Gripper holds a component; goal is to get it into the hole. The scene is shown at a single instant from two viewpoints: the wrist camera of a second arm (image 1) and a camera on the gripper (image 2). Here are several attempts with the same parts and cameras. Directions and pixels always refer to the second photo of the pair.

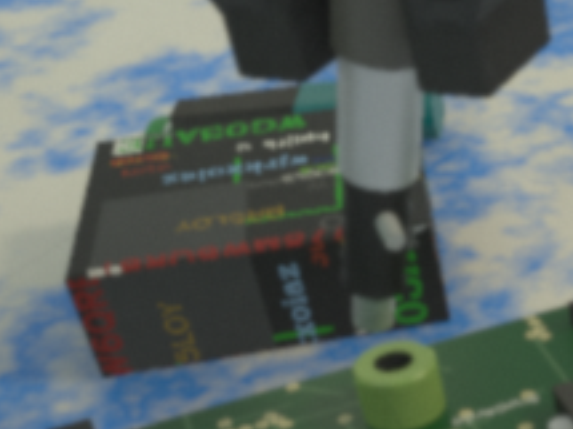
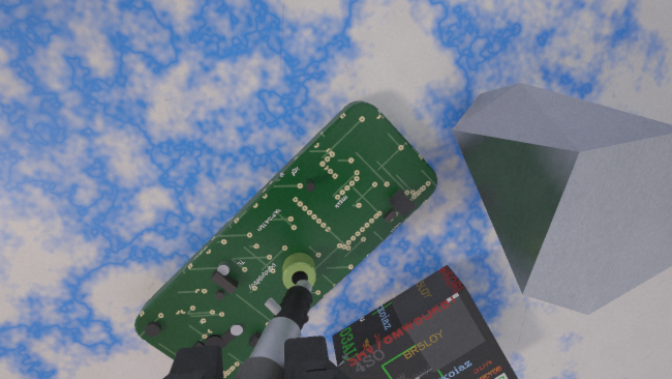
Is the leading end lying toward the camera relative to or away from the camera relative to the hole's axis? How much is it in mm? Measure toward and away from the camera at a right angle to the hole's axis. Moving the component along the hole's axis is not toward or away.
toward, 0.6 mm
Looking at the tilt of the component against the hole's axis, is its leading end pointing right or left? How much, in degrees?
right, 16.0°
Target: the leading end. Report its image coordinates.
(304, 286)

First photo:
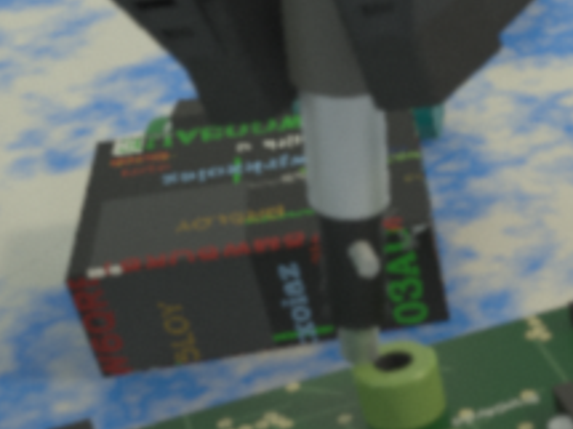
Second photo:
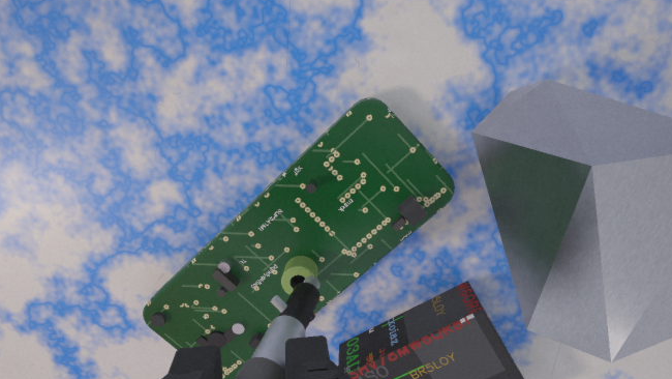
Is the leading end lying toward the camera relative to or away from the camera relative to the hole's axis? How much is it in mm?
toward, 1.6 mm
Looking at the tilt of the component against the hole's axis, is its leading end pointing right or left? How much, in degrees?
right, 9.7°
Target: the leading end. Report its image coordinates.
(312, 282)

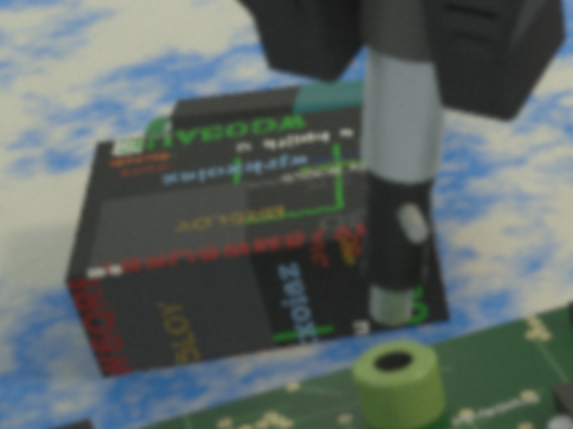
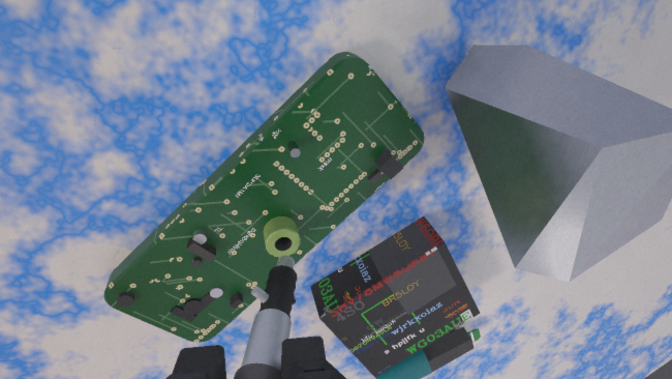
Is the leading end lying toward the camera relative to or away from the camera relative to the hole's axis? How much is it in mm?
away, 2.1 mm
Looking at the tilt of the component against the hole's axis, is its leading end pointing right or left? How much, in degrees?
right, 16.8°
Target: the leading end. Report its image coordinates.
(286, 261)
